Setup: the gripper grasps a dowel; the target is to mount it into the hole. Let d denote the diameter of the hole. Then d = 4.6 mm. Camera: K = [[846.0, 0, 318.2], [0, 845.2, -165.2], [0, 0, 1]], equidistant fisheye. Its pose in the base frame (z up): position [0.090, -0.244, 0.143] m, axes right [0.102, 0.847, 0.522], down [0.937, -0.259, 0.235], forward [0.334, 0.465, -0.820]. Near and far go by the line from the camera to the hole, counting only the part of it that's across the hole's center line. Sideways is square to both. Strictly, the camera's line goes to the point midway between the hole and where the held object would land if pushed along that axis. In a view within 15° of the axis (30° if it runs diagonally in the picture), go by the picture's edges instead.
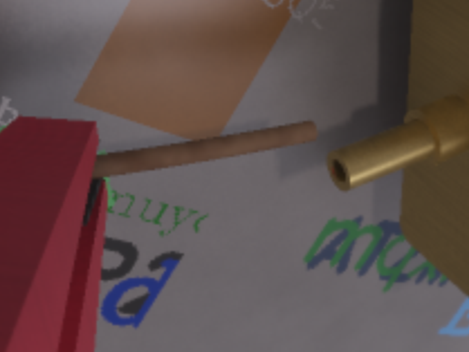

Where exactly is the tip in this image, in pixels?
[311, 130]
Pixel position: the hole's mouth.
[338, 171]
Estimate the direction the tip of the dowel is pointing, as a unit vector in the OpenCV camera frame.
[0.85, 0.00, 0.52]
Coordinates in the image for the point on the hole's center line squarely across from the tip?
[332, 173]
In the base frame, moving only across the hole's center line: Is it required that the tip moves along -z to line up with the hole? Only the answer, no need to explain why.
no
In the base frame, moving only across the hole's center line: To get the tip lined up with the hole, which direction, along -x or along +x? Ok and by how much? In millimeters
6 mm +x
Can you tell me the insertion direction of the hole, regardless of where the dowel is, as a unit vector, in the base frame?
[0.12, 0.99, 0.00]
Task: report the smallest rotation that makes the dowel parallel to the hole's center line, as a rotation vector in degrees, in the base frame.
[-1, 0, 8]
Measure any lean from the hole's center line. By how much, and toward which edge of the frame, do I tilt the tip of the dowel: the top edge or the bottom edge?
7° toward the top edge
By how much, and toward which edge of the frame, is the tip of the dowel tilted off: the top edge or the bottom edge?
7° toward the bottom edge
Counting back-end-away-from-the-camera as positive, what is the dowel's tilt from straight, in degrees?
-5 degrees
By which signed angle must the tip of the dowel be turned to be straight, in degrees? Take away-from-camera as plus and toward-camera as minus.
-5°
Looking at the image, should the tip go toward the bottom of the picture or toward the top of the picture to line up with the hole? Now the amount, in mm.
9 mm down
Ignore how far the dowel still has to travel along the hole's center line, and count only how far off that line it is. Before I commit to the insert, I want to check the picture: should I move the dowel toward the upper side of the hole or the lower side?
Move it toward the lower side in the picture.
